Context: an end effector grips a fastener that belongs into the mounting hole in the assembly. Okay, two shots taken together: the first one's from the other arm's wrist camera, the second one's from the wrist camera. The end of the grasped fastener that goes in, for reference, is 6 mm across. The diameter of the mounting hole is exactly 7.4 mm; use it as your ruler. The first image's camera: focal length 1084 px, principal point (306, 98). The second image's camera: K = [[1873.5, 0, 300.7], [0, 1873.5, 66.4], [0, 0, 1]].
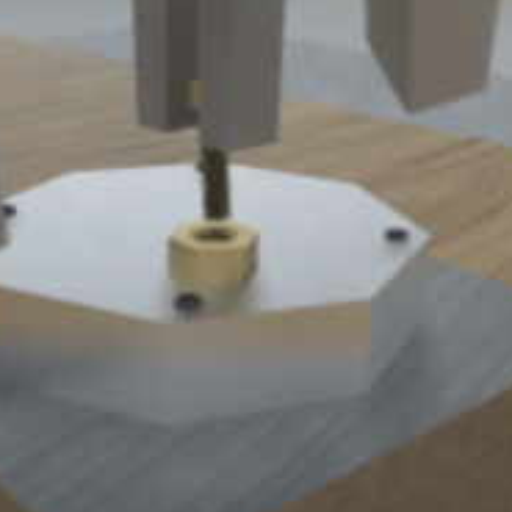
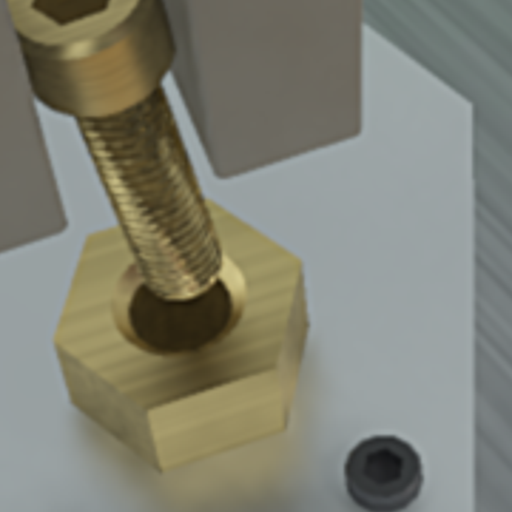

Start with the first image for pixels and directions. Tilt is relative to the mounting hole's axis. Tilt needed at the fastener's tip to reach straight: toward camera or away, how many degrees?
Away, 5°

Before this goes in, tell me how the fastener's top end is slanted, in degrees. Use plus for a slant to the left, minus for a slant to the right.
+4°

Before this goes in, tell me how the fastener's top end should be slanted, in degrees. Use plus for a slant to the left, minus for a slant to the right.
-4°

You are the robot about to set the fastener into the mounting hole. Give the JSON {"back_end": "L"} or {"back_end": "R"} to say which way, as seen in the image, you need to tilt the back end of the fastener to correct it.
{"back_end": "R"}
